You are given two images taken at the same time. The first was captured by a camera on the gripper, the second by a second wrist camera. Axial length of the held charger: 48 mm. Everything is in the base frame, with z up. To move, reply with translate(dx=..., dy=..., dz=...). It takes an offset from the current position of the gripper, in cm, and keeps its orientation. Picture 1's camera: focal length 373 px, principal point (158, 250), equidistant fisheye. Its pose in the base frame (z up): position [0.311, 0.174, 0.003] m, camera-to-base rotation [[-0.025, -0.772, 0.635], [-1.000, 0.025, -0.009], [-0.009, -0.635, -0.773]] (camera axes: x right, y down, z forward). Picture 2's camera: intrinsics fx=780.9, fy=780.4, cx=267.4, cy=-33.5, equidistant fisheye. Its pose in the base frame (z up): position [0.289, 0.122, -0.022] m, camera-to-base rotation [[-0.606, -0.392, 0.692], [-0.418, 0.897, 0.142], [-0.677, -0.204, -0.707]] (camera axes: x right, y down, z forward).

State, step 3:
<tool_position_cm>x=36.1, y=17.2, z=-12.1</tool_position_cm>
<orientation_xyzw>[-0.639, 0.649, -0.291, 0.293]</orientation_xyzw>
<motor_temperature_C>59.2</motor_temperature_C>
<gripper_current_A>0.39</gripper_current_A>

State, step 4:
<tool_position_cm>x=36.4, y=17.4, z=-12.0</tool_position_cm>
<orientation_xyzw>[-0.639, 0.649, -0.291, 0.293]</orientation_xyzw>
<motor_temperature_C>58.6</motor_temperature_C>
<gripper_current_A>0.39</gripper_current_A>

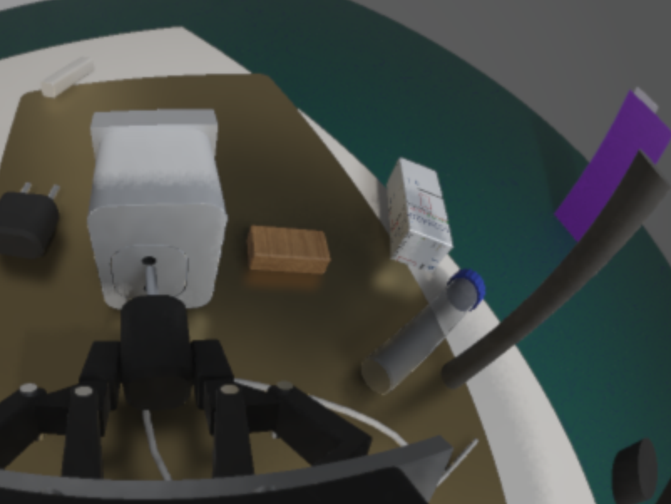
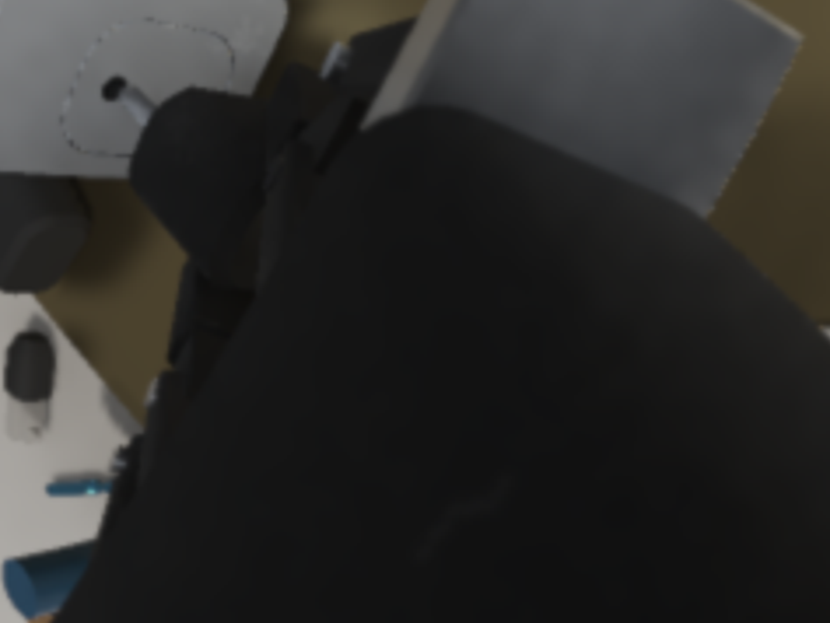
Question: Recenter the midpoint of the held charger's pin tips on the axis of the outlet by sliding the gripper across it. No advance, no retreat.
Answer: translate(dx=0.0, dy=0.0, dz=0.1)
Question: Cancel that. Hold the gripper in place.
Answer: translate(dx=0.0, dy=0.0, dz=0.0)
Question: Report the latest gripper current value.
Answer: 0.39 A
